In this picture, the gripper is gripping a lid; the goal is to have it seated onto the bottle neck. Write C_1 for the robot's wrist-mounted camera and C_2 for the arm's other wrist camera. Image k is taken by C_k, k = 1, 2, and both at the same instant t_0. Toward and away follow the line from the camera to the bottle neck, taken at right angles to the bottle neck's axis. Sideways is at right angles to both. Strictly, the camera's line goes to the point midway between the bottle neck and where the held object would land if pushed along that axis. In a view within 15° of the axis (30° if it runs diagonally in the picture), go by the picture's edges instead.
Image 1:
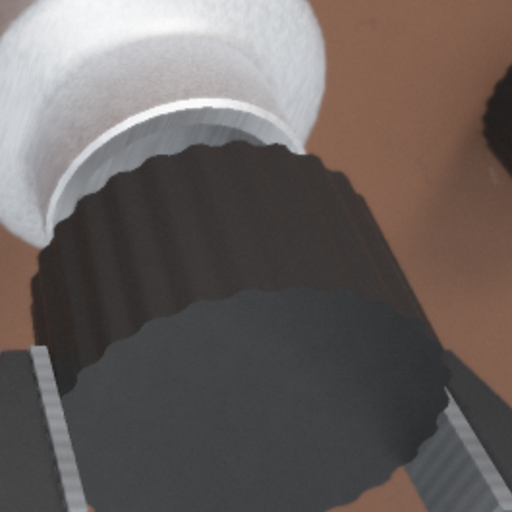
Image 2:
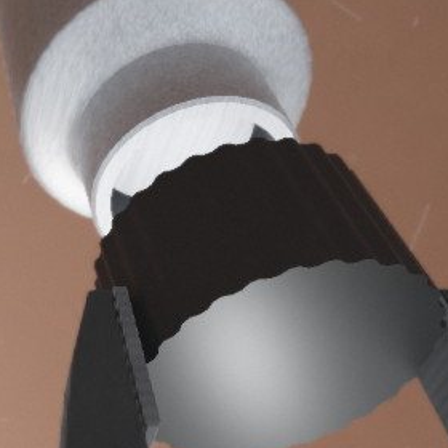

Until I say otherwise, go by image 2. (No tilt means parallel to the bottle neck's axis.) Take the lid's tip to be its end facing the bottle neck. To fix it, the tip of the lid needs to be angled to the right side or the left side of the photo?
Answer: It needs to be angled to the right side.
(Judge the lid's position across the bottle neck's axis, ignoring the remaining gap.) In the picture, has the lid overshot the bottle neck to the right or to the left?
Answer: It has overshot to the right.
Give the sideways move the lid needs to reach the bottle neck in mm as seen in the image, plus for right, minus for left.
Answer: -0.7 mm
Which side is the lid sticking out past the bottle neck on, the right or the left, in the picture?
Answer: right
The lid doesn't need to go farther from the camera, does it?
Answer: No, it doesn't.
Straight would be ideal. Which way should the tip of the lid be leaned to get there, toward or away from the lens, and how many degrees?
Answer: Away from the lens, 2°
